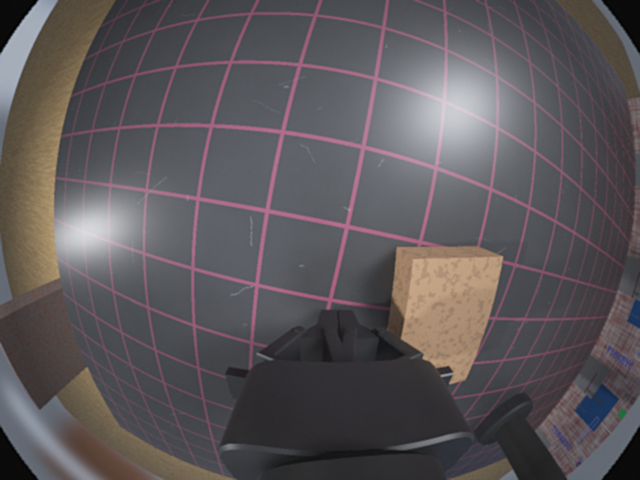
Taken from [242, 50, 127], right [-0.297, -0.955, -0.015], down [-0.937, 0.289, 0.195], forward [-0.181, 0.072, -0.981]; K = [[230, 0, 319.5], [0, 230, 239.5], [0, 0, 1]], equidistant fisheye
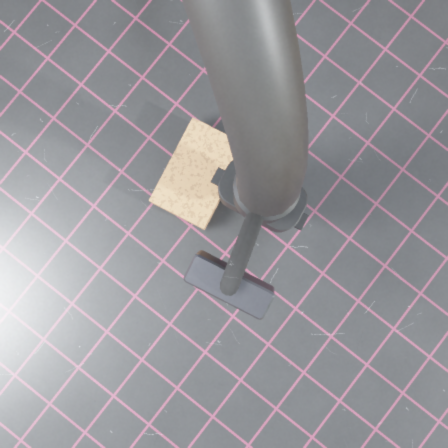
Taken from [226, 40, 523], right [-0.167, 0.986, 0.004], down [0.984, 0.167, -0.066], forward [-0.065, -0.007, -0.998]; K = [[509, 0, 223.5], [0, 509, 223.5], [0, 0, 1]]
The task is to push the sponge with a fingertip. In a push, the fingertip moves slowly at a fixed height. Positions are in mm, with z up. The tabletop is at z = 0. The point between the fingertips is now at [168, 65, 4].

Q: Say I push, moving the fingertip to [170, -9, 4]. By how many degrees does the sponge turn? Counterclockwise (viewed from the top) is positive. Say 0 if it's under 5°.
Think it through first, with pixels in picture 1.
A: The push goes from [336, 321] to [445, 281].
In picture 1, it goes mostly right.
The center of mass is at [438, 323]. Projected to the push's height, it's at [433, 316].
The push's line passes above the center of mass.
Pushing right, above the center of mass, turns it clockwise.
Answer: -33

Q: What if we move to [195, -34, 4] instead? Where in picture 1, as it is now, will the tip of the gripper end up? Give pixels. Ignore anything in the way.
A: [472, 233]
